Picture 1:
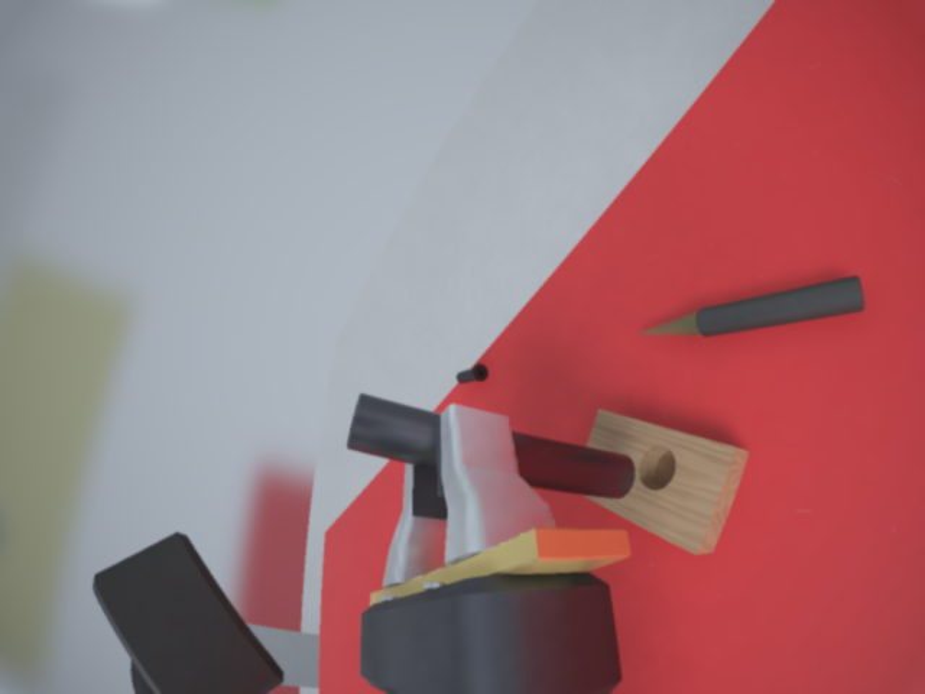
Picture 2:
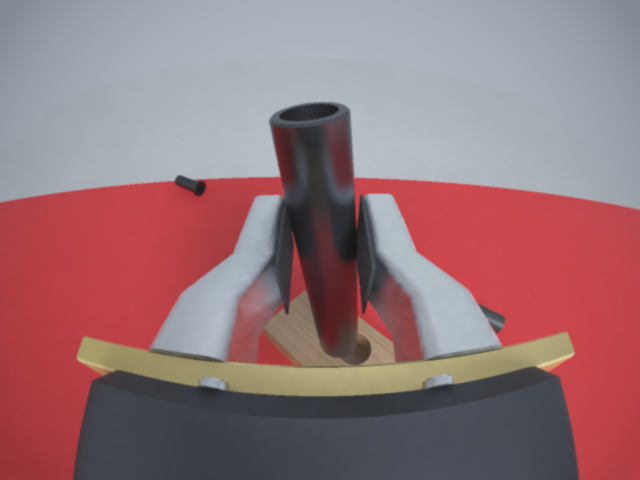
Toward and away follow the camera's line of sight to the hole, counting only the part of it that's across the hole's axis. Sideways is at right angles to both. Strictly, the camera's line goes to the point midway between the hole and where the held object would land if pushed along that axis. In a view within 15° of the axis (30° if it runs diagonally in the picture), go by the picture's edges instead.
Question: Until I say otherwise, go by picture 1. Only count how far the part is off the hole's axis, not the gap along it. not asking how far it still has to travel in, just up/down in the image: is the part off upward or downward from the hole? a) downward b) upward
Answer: a
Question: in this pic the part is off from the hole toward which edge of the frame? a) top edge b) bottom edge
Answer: b
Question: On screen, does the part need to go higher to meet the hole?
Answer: Yes
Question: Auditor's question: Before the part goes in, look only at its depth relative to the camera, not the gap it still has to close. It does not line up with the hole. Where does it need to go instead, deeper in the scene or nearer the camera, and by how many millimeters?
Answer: Nearer the camera, 8 mm
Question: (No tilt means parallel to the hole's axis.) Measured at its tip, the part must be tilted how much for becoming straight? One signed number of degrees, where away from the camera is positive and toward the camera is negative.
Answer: +11°
